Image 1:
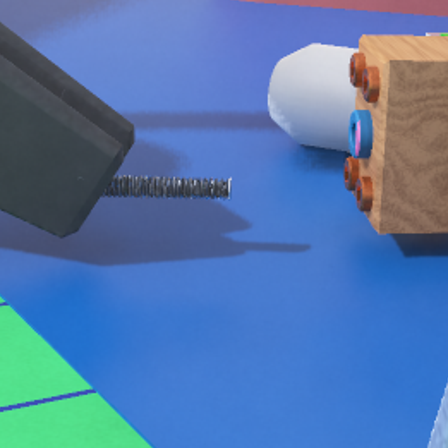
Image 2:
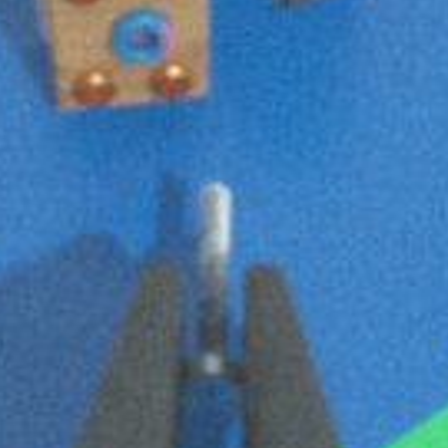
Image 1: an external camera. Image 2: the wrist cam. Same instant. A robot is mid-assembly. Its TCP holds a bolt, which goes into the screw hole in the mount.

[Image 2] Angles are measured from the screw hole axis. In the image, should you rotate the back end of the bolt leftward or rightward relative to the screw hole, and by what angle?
Rightward, 9.8°
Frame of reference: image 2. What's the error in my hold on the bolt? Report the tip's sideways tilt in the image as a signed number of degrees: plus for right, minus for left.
9.8°
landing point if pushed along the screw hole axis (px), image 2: [191, 78]
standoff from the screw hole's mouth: 22 mm
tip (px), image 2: [215, 193]
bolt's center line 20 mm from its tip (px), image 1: [113, 186]
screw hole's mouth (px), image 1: [353, 134]
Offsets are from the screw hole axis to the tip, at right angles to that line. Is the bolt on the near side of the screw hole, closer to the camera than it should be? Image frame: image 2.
No
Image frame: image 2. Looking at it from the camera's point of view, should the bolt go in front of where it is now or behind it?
front
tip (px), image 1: [231, 189]
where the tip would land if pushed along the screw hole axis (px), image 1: [358, 187]
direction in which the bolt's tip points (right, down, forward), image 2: [0.00, -0.81, 0.59]
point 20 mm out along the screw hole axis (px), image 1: [241, 134]
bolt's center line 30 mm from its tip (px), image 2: [211, 387]
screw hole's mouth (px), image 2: [143, 44]
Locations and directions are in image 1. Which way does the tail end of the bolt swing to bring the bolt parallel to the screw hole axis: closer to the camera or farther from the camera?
closer
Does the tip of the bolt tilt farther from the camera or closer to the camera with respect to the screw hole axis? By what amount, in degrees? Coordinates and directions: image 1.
closer, 9.6 degrees
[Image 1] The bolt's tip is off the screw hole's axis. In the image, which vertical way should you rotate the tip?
Up
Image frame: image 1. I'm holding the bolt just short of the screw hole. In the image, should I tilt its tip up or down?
Up
